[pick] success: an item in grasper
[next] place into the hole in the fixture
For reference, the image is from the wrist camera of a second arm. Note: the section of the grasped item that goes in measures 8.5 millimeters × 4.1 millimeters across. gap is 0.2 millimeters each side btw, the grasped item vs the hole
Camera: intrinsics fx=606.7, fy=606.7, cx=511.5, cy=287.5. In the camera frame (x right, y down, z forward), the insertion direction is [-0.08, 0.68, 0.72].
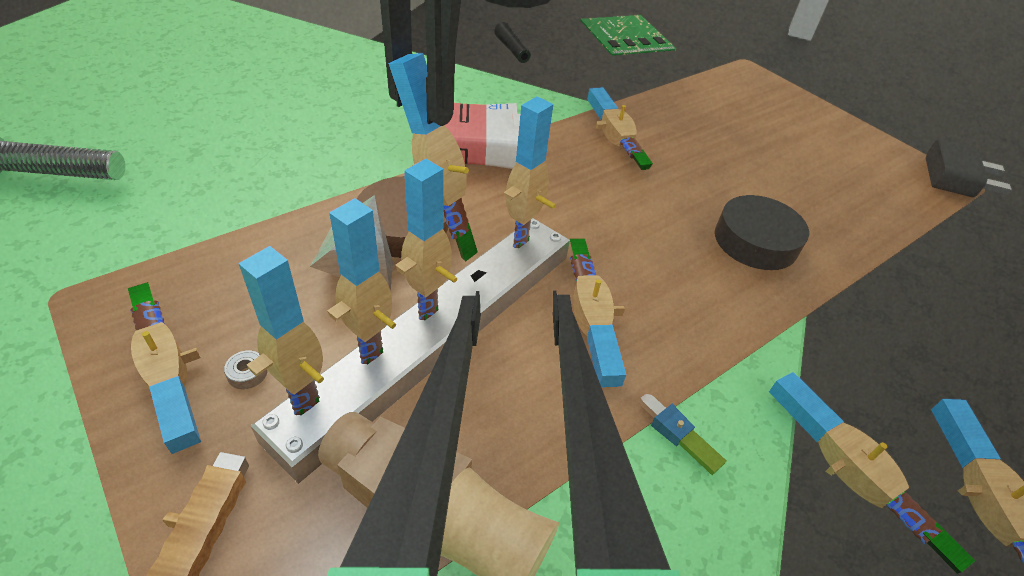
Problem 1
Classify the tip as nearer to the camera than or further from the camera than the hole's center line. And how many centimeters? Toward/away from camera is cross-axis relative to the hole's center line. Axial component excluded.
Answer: Nearer, 0.10 cm

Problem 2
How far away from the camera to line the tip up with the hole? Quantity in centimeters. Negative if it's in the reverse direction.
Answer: 0.10

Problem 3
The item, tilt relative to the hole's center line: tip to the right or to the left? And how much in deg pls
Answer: Right, 17°

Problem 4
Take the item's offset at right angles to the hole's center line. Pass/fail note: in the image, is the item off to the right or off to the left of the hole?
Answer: Off to the left

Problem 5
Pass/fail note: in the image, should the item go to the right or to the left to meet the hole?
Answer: To the right

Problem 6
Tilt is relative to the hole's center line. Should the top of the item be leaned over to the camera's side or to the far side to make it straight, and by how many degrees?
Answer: To the camera's side, 13 degrees.

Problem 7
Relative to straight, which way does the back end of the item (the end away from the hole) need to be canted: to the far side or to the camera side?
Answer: Camera side
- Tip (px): (468, 256)
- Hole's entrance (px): (477, 275)
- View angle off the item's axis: 61°
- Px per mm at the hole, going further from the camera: 1.5
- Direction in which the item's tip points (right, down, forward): [0.23, 0.81, 0.54]
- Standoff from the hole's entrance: 1.28 cm
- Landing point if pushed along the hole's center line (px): (467, 276)
